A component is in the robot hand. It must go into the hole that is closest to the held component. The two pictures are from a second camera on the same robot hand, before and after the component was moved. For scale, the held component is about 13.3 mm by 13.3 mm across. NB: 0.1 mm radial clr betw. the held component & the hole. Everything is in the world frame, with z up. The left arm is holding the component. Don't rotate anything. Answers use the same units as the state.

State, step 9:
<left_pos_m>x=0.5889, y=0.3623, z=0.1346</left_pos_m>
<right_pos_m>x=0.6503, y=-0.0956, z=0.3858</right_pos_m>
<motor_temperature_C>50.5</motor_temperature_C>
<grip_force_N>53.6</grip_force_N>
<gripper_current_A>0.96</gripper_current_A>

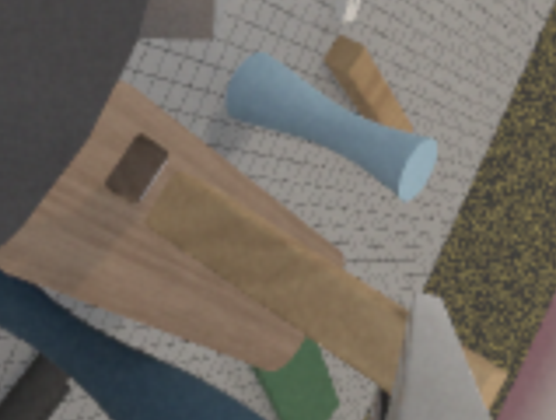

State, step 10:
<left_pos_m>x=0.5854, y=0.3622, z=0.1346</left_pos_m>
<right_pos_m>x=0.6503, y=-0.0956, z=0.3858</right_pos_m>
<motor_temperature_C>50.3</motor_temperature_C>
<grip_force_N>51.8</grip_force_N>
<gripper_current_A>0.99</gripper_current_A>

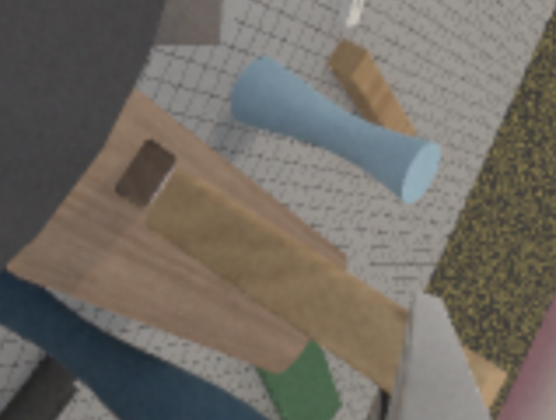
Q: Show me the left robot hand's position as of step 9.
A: x=0.5889, y=0.3623, z=0.1346
